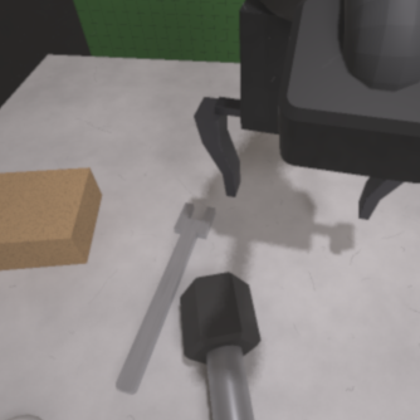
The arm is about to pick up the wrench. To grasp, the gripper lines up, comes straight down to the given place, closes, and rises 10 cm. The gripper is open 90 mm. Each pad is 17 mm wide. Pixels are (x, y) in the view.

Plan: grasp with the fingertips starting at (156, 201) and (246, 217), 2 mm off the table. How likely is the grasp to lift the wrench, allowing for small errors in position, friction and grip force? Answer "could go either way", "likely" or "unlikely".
likely
